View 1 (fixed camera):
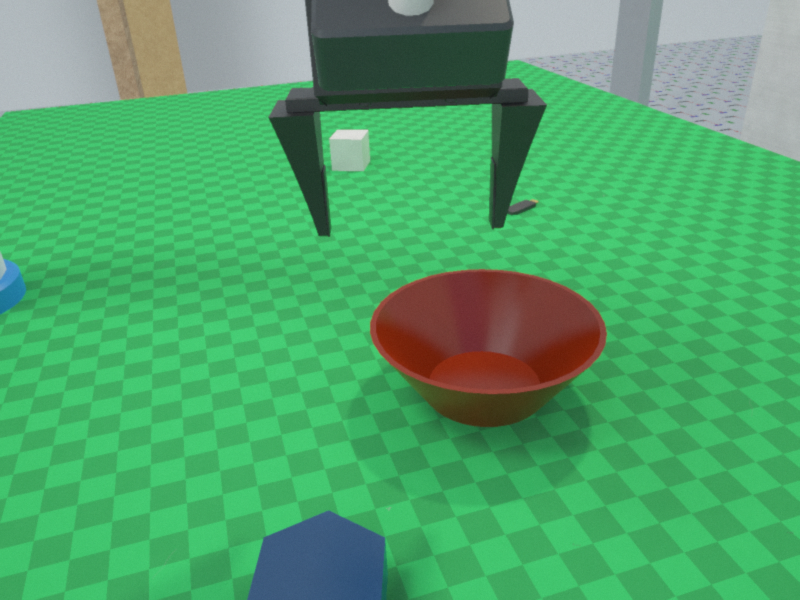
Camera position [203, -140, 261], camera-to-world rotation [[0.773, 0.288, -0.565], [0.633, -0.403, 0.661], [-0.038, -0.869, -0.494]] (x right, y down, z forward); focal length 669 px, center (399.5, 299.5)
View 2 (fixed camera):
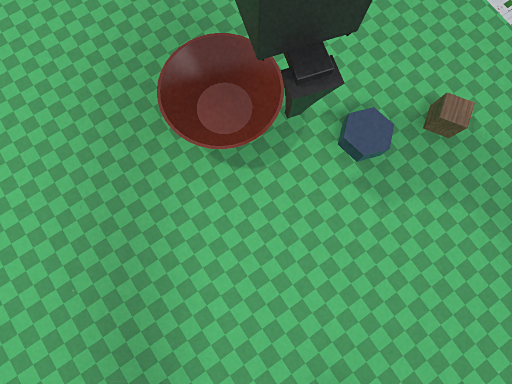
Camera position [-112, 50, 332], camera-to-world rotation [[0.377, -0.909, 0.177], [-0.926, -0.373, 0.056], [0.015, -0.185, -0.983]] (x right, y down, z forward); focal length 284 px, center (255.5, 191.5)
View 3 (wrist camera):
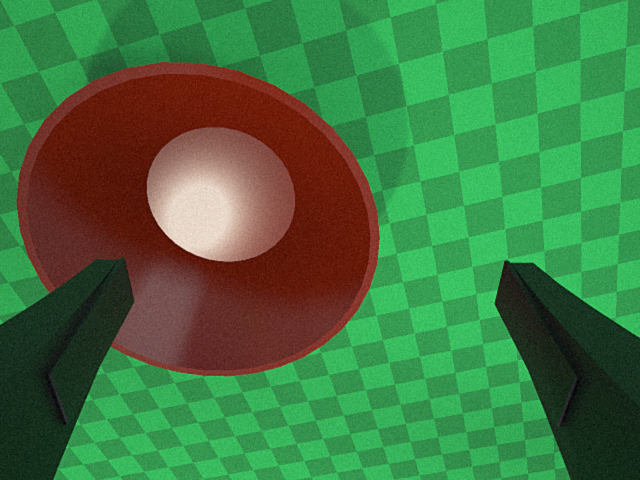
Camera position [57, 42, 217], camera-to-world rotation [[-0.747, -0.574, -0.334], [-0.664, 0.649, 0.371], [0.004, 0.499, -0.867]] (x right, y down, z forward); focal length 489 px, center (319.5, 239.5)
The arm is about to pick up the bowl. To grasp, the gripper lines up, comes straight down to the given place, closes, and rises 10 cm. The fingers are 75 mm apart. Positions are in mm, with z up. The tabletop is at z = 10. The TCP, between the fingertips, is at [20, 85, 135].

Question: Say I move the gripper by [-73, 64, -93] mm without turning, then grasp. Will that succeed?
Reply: No

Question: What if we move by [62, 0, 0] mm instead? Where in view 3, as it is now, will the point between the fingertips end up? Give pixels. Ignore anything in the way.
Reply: [28, 72]

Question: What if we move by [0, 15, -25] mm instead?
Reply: [276, 262]

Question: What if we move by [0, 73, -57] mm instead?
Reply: [181, 315]

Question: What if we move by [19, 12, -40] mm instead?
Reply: [233, 185]

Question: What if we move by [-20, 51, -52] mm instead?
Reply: [262, 319]

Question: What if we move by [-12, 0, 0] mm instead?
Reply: [357, 312]

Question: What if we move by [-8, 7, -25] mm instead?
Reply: [322, 258]

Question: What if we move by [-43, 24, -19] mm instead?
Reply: [372, 378]
